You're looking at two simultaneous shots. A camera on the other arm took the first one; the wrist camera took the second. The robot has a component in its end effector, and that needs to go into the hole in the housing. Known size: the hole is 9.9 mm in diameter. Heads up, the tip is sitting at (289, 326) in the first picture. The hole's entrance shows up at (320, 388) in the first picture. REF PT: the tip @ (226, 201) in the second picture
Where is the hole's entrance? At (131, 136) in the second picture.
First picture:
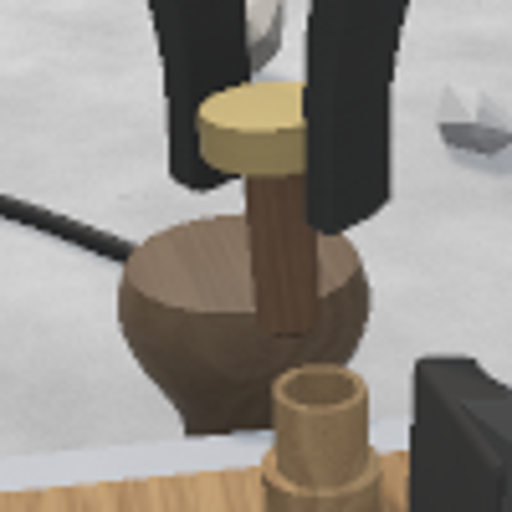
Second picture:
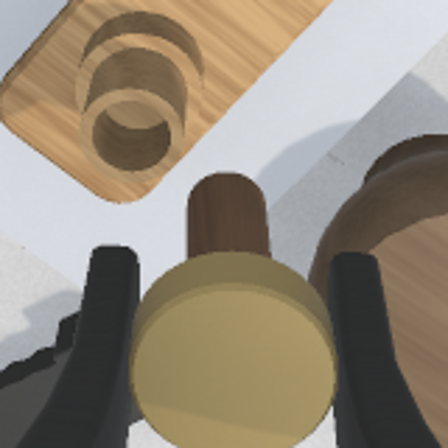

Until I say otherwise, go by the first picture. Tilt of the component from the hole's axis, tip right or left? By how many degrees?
2 degrees right
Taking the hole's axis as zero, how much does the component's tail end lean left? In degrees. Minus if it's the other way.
2
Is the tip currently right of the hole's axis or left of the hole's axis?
Left
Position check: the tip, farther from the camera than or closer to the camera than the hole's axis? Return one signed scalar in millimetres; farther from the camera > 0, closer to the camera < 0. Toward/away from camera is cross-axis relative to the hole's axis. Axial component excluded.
13
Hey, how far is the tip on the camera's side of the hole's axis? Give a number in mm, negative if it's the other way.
-13
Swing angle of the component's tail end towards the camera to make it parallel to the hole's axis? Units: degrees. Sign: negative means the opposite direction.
0
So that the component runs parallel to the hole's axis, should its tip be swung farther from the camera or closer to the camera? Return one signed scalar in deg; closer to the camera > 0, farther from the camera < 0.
0
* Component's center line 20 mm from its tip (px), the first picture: (279, 200)
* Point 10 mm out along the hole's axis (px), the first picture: (319, 324)
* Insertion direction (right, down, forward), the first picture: [0.07, 0.86, 0.51]
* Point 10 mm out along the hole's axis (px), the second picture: (124, 177)
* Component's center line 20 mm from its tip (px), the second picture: (229, 293)
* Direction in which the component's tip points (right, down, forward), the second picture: [0.05, -0.30, 0.95]
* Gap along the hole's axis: 3 mm
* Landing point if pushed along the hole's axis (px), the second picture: (226, 189)
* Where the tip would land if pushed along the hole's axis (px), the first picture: (290, 343)
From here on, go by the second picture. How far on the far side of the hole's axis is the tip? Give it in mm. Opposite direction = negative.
6
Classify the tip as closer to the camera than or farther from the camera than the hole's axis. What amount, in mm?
6 mm farther
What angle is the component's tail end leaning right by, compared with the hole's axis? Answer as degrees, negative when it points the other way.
1
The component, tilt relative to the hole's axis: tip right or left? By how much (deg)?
1 degree left
